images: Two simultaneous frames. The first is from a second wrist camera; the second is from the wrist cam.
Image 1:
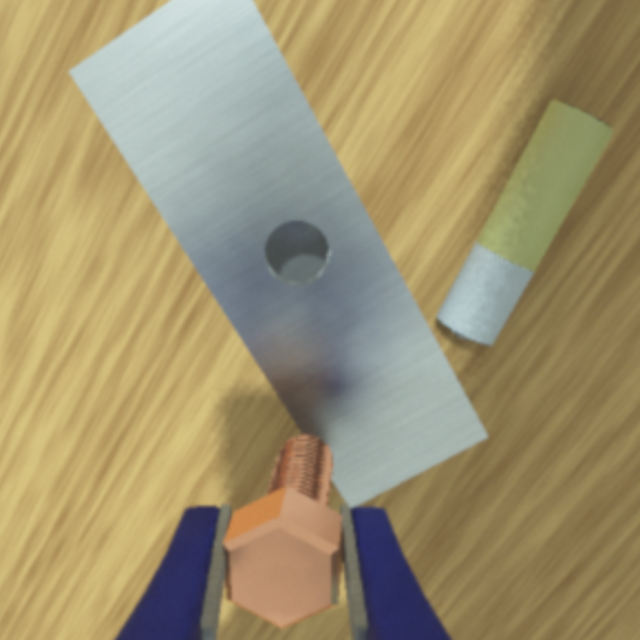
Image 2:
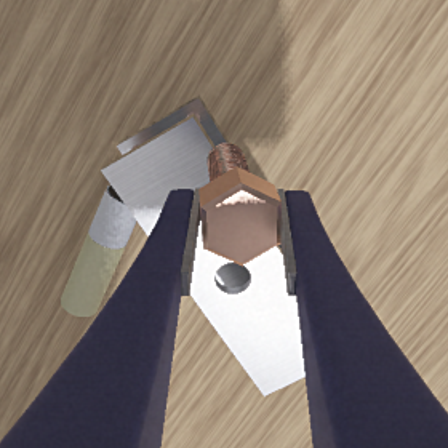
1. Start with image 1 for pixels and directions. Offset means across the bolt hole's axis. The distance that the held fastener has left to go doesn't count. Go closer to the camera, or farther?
Closer.
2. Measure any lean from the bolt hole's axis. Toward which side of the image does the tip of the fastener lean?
Right
